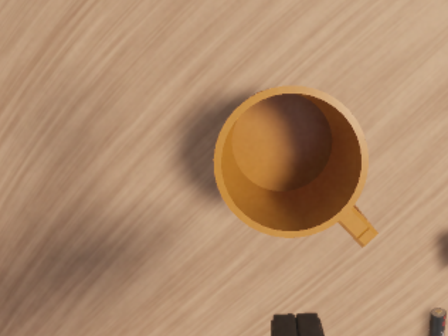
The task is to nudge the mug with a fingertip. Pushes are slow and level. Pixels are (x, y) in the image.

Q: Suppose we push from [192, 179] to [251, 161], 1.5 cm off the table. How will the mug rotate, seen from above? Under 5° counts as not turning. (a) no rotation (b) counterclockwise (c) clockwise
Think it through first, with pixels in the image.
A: In the image, it goes mostly right.
The center of mass is at [293, 156]. Projected to the push's height, it's at [290, 151].
The push's line passes through the center of mass.
Pushing right, through the center of mass, slides it with almost no turn.
Answer: a
